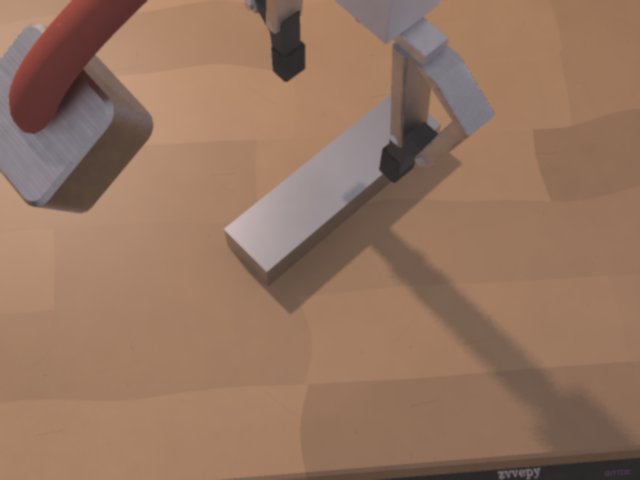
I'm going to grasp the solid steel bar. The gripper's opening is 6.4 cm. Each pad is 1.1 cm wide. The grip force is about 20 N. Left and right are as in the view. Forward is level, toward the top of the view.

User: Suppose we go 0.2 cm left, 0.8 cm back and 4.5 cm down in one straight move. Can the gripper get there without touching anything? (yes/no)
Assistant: yes
